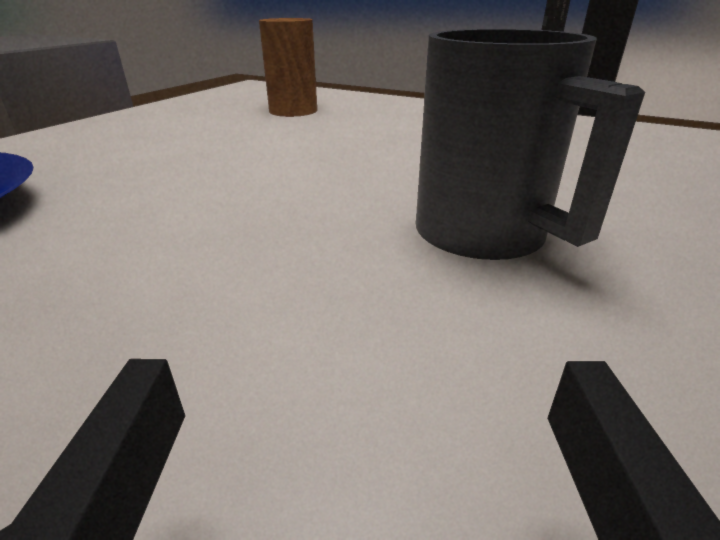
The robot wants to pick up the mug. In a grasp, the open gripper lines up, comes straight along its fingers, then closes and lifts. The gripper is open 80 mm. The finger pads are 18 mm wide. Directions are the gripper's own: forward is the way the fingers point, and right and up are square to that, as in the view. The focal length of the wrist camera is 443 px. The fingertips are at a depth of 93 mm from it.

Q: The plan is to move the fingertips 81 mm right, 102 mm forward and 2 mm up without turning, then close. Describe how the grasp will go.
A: A finger catches its edge, and pushes it aside.

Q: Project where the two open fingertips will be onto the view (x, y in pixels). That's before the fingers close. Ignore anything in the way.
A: [467, 191] and [668, 191]

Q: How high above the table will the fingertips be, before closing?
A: 44 mm

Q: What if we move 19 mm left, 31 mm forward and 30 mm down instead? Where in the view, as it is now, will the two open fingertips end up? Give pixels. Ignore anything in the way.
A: [175, 379] and [435, 380]

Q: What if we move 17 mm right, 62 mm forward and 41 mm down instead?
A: [306, 340] and [518, 341]
